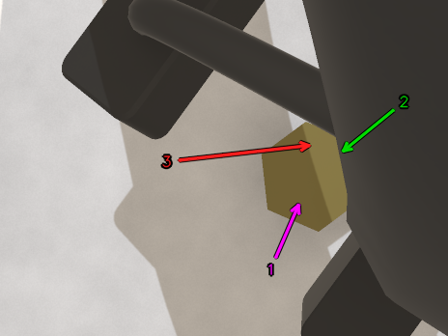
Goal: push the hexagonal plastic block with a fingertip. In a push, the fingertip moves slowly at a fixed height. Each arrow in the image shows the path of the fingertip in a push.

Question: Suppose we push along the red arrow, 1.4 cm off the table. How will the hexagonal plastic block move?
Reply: It slides, and turns clockwise by about 40° (seen from above).
